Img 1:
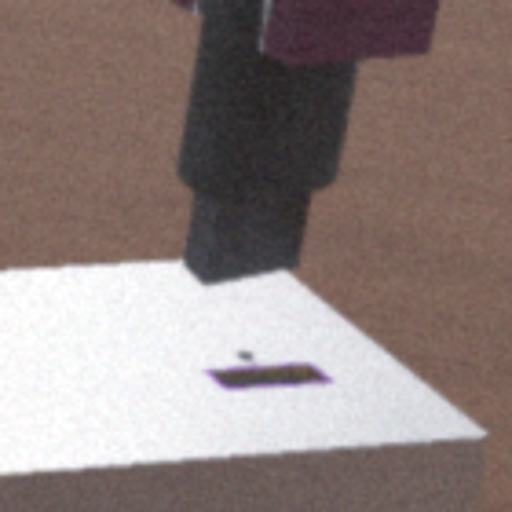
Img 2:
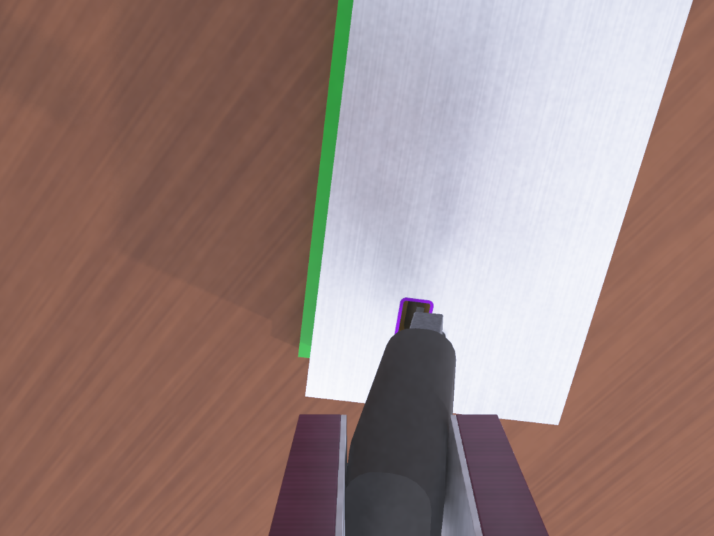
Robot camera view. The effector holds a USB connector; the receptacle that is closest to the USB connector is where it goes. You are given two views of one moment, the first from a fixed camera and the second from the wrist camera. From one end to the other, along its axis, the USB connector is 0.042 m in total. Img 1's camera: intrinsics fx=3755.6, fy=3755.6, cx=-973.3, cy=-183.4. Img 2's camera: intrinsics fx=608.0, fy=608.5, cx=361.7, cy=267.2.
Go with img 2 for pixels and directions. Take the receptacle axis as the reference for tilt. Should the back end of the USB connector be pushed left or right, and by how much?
Right, 10°
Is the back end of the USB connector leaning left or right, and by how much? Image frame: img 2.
Left, 10°
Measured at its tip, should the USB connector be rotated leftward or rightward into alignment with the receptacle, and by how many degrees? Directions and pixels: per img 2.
Leftward, 10°
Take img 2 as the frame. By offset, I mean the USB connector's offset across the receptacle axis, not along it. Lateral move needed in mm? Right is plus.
-2.1 mm
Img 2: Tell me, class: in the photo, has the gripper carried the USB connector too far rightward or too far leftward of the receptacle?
It has carried it too far rightward.
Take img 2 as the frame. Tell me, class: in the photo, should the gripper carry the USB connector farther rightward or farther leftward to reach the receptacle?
It should carry it farther leftward.
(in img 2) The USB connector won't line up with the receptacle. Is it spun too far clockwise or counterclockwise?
It's spun 8° too far counterclockwise.
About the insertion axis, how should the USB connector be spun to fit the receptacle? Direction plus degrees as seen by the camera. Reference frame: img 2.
CW 8°
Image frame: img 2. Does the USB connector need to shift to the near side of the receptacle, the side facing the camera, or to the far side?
far
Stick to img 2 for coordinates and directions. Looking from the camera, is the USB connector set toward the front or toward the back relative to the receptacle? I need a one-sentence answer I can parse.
It is set toward the front.
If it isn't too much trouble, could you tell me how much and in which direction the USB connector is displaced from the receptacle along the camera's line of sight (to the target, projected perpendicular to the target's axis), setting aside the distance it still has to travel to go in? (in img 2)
3.9 mm toward the camera
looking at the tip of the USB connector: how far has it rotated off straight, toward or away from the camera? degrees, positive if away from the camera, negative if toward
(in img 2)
+7°
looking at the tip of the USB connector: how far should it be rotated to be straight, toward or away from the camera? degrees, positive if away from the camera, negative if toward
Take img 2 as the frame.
-7°
